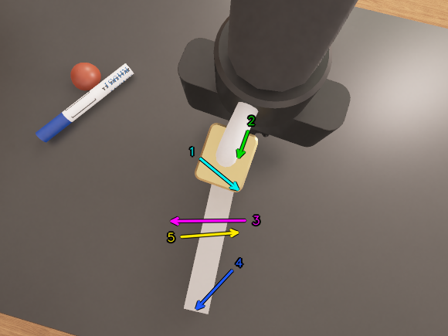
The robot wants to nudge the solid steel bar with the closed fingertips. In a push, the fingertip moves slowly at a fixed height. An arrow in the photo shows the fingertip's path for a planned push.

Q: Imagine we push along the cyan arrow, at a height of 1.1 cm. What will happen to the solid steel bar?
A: It slides, and turns clockwise by about 25° (seen from above).
